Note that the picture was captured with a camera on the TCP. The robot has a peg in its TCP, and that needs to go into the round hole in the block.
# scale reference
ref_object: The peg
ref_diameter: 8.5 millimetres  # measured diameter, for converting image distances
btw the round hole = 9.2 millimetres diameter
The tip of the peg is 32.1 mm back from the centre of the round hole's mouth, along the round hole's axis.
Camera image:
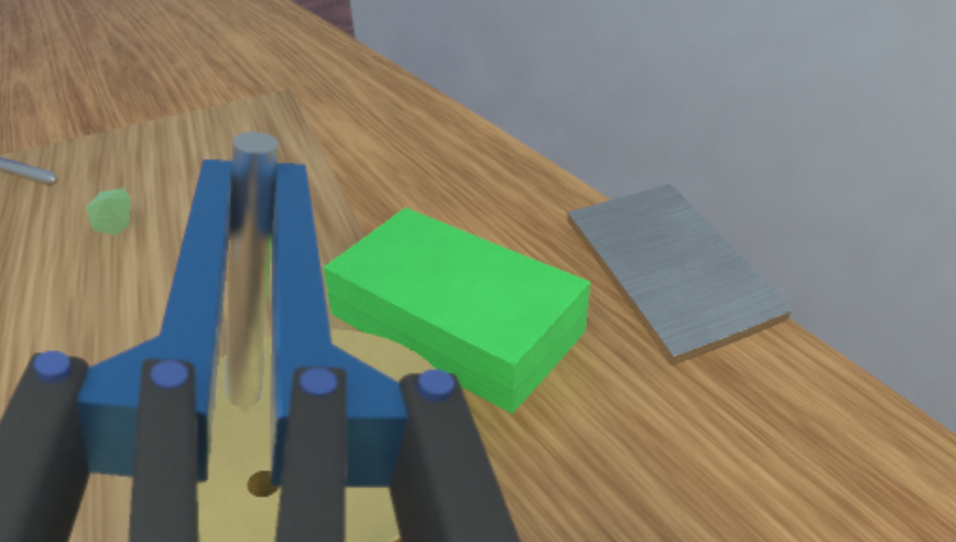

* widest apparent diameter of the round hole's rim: 34 px
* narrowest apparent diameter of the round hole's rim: 26 px
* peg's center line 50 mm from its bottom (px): (250,241)
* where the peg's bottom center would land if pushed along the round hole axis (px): (267,482)
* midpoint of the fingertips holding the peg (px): (252,195)
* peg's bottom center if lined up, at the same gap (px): (239,408)
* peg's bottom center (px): (243,407)
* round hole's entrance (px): (263,483)
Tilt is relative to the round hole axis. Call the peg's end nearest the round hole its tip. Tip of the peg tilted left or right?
Left
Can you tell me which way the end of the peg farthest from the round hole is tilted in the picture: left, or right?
Right
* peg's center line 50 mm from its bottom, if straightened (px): (194,245)
